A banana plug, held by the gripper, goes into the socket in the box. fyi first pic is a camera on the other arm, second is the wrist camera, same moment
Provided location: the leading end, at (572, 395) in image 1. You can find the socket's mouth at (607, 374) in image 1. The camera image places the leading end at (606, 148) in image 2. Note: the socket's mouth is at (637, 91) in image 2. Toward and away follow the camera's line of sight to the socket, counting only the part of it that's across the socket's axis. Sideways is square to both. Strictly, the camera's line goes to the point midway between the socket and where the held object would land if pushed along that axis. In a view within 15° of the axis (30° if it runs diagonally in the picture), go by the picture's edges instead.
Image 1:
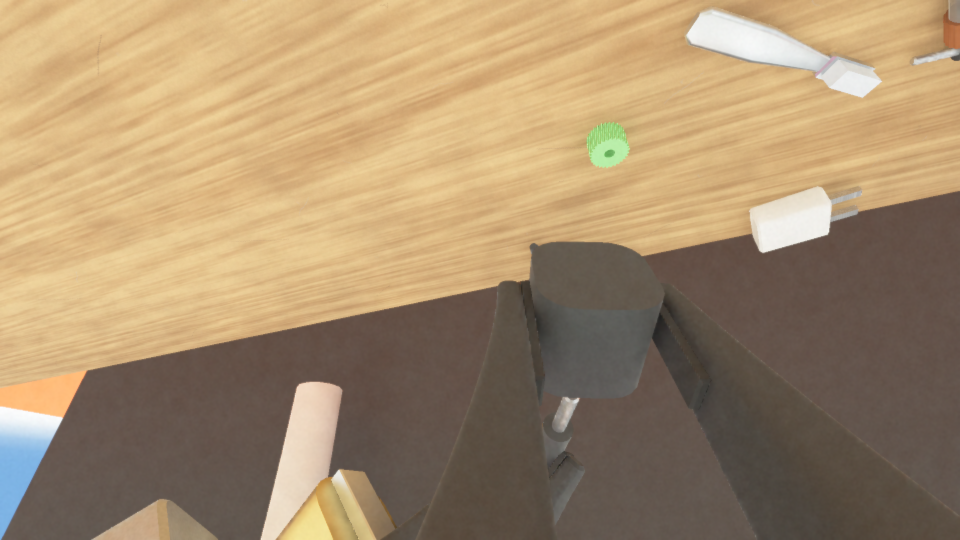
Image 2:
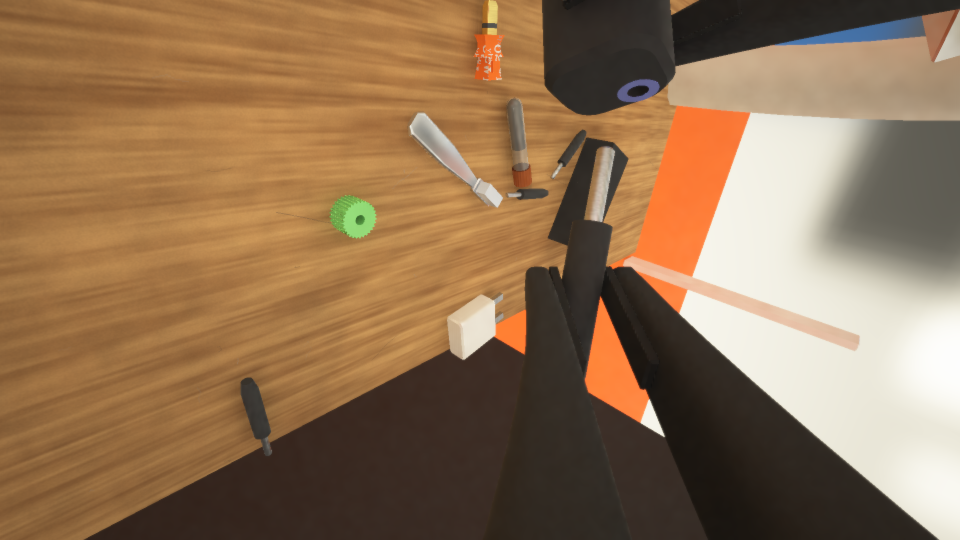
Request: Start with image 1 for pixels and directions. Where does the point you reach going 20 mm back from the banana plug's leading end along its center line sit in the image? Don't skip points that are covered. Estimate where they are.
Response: (556, 430)
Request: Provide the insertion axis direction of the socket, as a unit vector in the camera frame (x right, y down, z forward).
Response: [0.01, -0.85, -0.53]
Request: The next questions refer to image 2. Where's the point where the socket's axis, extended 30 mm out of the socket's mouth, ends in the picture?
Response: (646, 215)
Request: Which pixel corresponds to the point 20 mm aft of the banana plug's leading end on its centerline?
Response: (590, 233)
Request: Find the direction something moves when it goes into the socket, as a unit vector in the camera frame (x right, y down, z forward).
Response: [0.00, -0.99, 0.15]
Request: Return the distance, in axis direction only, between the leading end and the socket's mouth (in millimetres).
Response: 14.3
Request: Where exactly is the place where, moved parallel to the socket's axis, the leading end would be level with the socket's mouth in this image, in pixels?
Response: (603, 90)
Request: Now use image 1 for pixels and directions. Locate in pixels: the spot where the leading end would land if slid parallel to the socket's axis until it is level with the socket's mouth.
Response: (579, 355)
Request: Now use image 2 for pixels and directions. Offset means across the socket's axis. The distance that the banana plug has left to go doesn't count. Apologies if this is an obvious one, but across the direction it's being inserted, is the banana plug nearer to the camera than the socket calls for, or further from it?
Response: nearer
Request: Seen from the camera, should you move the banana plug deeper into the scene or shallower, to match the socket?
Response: Deeper
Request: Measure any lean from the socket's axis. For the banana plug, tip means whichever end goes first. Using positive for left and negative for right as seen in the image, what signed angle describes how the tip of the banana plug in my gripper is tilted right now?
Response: -12.4°
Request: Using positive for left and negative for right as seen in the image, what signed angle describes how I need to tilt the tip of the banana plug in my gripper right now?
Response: 12.4°
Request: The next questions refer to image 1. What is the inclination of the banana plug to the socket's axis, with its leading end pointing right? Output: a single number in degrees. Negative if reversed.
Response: 7.7
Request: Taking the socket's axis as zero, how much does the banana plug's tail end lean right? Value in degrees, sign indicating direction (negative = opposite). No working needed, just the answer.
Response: -7.7
